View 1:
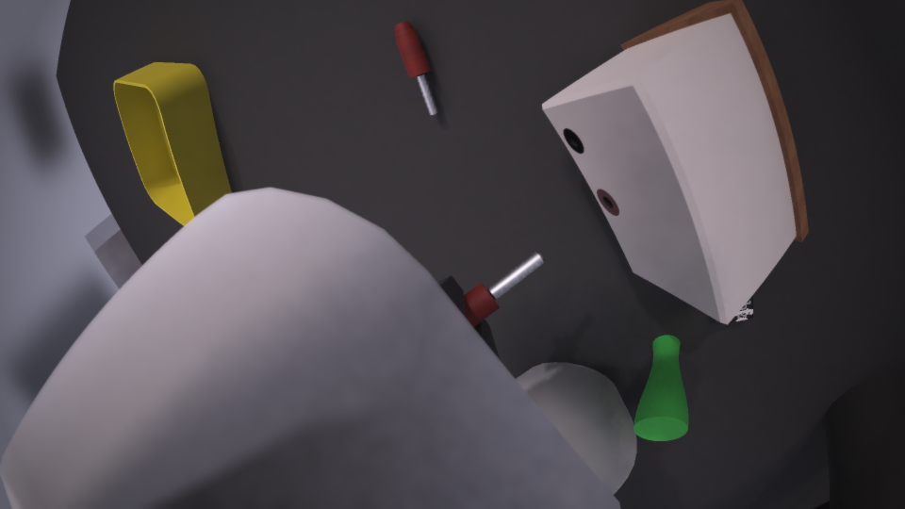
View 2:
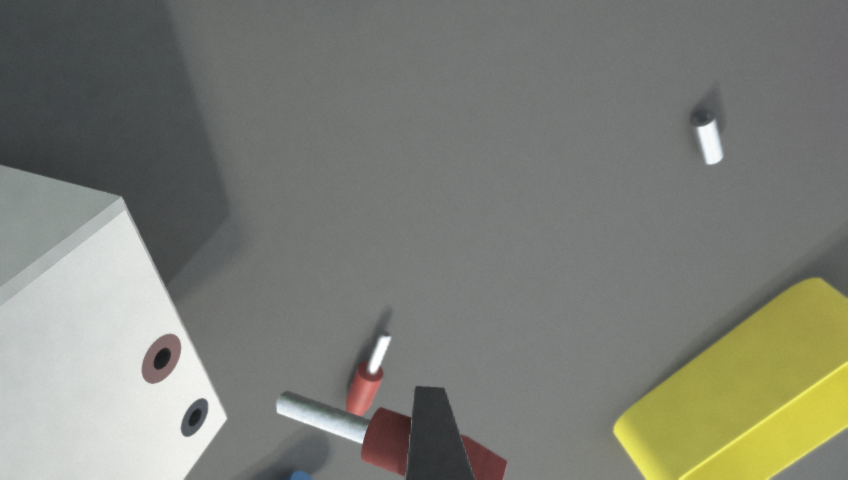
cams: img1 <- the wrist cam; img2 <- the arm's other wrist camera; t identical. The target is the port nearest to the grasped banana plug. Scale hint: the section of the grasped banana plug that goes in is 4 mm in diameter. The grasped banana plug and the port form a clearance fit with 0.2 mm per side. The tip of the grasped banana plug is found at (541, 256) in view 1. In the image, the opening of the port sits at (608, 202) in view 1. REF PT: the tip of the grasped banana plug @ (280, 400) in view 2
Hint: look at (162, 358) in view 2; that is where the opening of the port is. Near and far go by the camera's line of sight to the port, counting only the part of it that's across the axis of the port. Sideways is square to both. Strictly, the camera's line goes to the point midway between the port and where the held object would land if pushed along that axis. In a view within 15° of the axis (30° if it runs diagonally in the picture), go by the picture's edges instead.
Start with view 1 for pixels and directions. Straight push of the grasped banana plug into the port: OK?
Yes. It's lined up and straight, so guide it straight in.
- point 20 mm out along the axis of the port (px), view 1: (557, 243)
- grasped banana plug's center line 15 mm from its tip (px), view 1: (499, 288)
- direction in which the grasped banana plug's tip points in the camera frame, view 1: [0.79, -0.60, -0.06]
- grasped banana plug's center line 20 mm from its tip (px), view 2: (383, 437)
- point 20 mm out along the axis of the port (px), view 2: (251, 390)
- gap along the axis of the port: 26.1 mm
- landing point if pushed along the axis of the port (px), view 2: (162, 358)
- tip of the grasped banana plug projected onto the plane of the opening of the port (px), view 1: (607, 202)
